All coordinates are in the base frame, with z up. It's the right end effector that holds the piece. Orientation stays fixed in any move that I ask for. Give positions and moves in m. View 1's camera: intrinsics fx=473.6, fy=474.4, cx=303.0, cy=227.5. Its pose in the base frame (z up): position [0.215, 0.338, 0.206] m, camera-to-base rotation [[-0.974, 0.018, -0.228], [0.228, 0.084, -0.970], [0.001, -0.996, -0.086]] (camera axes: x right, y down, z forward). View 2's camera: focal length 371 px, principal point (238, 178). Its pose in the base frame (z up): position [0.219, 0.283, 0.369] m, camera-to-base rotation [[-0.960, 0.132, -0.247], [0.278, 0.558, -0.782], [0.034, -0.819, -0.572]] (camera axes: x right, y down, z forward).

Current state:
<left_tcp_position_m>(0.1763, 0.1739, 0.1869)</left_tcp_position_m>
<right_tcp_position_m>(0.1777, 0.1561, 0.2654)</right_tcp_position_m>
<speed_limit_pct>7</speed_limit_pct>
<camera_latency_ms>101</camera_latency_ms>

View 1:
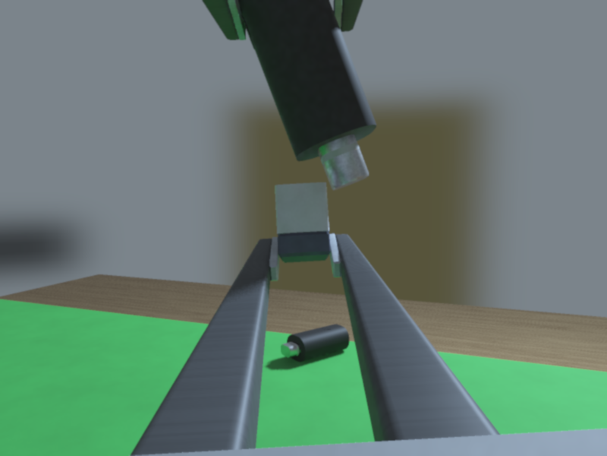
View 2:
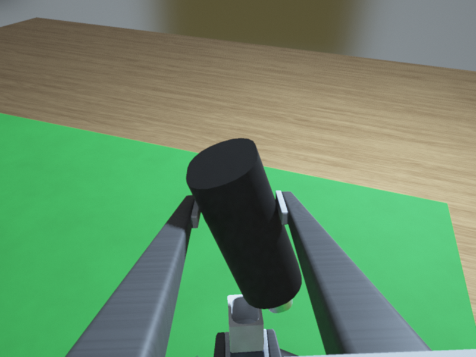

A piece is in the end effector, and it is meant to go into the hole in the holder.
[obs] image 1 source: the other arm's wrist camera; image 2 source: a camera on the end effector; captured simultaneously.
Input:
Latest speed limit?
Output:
7%
